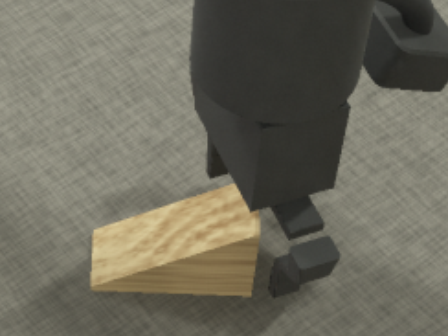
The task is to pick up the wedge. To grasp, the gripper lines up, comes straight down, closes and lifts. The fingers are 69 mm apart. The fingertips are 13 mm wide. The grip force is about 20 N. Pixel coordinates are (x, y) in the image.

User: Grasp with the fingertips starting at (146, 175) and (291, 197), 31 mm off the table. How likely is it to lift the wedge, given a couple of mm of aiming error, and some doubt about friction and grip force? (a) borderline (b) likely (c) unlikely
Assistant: c
